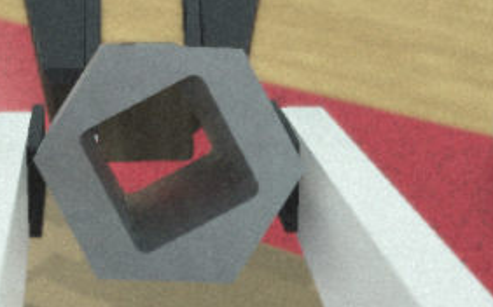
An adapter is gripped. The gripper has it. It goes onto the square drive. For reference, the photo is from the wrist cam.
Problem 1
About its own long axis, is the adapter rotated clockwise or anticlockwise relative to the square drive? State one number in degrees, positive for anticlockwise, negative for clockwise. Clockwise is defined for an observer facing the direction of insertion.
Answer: +27
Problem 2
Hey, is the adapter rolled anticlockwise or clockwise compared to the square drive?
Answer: anticlockwise
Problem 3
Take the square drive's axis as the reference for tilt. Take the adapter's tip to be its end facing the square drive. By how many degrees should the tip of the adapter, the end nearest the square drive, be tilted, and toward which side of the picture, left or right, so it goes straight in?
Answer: 2° to the right
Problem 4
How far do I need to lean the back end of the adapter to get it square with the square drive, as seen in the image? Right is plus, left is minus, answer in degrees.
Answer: -2°
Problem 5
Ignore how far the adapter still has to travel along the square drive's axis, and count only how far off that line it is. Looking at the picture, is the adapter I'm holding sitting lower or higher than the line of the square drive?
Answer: lower
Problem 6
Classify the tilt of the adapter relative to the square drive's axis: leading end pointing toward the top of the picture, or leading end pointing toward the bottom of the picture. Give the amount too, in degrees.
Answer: down, 1°
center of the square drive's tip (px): (145, 114)
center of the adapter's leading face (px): (146, 129)
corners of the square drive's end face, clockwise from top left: (96, 67), (192, 65), (193, 160), (98, 162)
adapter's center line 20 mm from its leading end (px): (154, 140)
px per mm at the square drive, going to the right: 7.6
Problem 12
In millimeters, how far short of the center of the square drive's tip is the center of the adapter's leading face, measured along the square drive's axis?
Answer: Can't tell exactly when looking along the axis: roughly 0 to 11 mm. A look from the side would help.
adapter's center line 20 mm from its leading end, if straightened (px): (148, 143)
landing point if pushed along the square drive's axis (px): (146, 128)
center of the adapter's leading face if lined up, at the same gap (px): (145, 114)
